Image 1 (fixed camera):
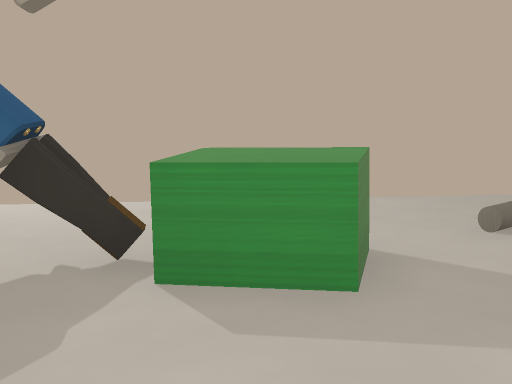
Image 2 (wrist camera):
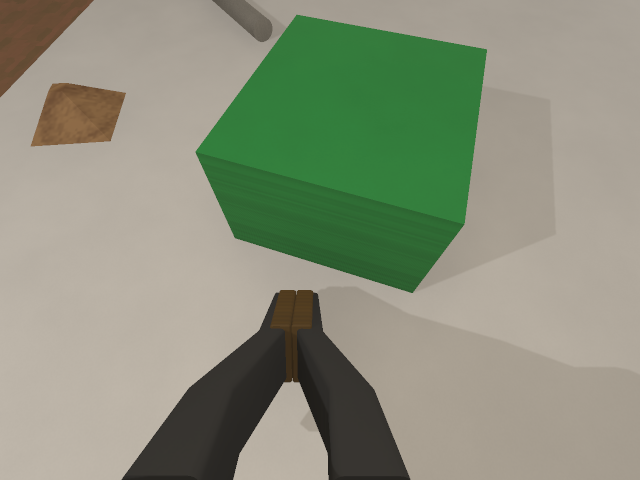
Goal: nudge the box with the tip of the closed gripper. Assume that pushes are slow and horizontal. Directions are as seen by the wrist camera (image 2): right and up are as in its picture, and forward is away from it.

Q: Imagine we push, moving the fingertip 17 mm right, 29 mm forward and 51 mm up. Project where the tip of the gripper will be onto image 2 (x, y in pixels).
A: (331, 211)

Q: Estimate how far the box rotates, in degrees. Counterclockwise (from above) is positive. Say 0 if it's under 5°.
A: 0
